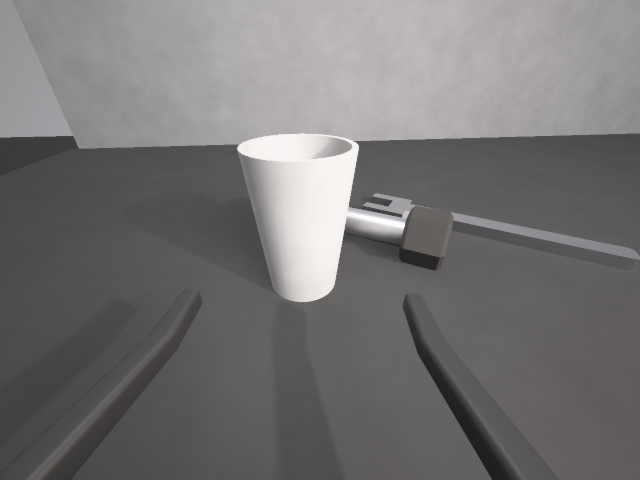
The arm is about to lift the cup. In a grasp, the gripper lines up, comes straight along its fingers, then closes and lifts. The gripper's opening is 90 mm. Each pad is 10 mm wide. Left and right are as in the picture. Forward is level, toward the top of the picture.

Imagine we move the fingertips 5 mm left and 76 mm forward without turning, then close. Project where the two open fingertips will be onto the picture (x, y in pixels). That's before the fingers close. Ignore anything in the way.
[235, 219] and [366, 221]

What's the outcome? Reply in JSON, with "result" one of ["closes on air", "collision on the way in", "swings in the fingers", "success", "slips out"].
{"result": "success"}

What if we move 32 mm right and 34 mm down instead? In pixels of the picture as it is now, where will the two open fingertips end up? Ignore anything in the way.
[278, 347] and [455, 351]

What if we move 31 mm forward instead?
[221, 257] and [388, 260]

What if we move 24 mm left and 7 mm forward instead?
[155, 287] and [348, 290]

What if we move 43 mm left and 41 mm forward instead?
[153, 247] and [309, 249]
